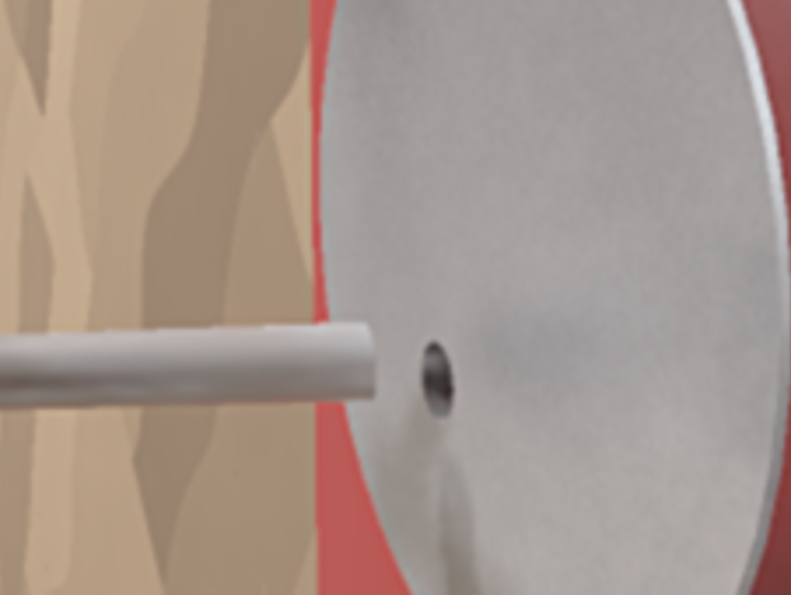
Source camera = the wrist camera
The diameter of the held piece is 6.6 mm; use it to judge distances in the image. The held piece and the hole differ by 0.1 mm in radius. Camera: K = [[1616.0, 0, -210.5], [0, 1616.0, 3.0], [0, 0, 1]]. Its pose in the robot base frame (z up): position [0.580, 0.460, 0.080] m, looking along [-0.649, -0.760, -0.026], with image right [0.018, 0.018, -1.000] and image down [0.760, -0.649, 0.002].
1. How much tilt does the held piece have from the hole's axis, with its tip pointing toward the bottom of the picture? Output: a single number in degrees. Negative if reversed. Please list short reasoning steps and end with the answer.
Tip at (367, 361)
20 mm back along its center line: (133, 368)
If it were straight, that would be at (138, 363)
The difference has a component of 5.1 px toward the bottom of the picture
At about 11.75 px/mm, that's 5.1 / 11.75 = 0.4 mm
Its rear end leans asin(0.4 / 20) = 1° that way, so its tip points toward the top of the picture
Final answer: -1
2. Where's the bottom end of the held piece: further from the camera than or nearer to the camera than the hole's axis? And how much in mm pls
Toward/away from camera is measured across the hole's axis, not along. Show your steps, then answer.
Tip at (367, 361), hole at (437, 381)
Gap along the axis ≈ 6.5 mm
Pushed straight in, it lands at (442, 361)
Its miss has a component of 6.7 px nearer to the camera
Scale that way ≈ 4.77 px/mm
Offset = 6.7 / 4.77 = 1.4 mm
Final answer: Nearer, 1.4 mm
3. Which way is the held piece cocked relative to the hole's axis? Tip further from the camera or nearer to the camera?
Nearer
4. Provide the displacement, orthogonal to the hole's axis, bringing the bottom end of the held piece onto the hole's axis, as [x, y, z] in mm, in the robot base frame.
[0.8, -2.0, 0.0]
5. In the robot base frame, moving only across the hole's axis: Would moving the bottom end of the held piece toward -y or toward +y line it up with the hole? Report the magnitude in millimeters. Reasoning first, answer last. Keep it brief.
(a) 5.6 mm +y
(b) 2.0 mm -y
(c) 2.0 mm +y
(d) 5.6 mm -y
Move toward the bottom of the picture ≈ 1.7 mm, along [0.89, -0.46, 0.00]
Move further from the camera ≈ 1.4 mm, along [-0.46, -0.89, 0.00]
y: 1.7 × -0.46 + 1.4 × -0.89 = -2.0 mm
Final answer: b
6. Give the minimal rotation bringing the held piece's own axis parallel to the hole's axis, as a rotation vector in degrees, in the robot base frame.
[-8, 3, 0]
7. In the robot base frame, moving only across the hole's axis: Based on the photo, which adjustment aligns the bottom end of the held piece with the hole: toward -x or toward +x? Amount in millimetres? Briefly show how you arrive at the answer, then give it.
Move toward the bottom of the picture ≈ 1.7 mm, along [0.89, -0.46, 0.00]
Move further from the camera ≈ 1.4 mm, along [-0.46, -0.89, 0.00]
x: 1.7 × 0.89 + 1.4 × -0.46 = 0.9 mm
Final answer: +x, 0.9 mm
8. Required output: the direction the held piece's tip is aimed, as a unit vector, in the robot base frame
[0.05, 0.15, -0.99]
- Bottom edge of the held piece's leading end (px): (371, 401)
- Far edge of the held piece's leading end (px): (359, 362)
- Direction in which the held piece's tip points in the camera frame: [0.99, -0.06, -0.12]
